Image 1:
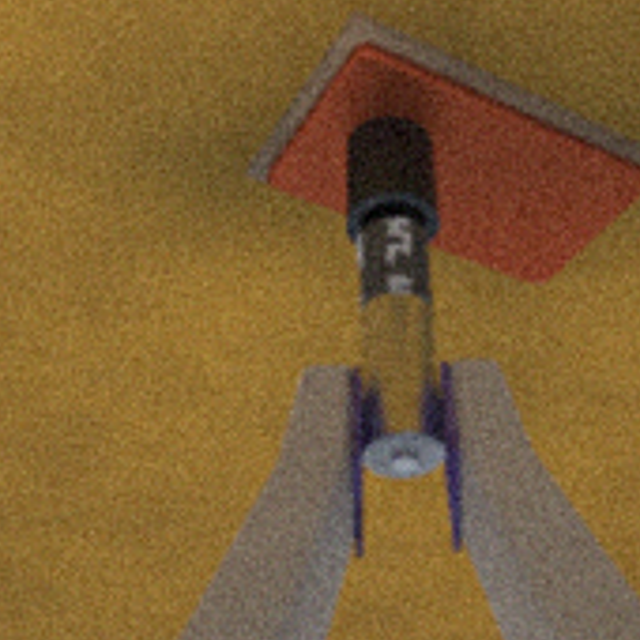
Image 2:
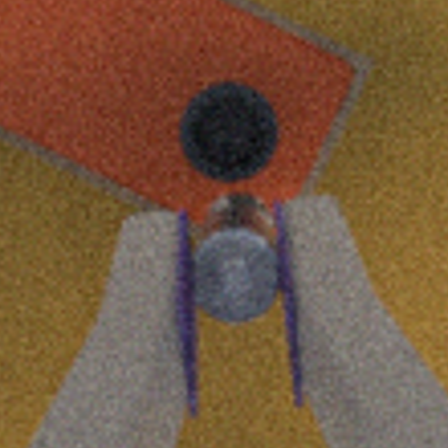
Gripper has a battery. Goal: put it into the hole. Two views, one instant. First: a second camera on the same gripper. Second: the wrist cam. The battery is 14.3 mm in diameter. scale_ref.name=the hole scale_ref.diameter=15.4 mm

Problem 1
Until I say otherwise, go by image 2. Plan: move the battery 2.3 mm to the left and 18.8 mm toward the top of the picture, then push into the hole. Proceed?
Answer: Not yet. Tilt the battery's back end 2° toward the top of the picture, pivoting on its tip. Then make that move, and push it straight in.
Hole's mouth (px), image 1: x=392, y=226
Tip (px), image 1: x=392, y=240
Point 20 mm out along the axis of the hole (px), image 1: x=395, y=293
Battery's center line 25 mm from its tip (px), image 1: x=398, y=338
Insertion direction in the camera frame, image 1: [-0.05, -0.70, 0.71]
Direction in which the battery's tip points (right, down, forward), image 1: [-0.06, -0.67, 0.74]
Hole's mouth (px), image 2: x=229, y=132
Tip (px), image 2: x=238, y=228
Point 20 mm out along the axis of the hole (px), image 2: x=227, y=134
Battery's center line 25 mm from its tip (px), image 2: x=237, y=249
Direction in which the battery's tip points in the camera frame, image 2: [0.00, 0.08, 1.00]
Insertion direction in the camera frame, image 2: [0.00, 0.11, 0.99]
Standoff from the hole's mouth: 21.0 mm
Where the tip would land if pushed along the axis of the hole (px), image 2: x=239, y=217
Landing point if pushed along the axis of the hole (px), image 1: x=389, y=169
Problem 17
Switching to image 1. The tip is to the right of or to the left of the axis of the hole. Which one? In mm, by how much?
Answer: 0.2 mm left
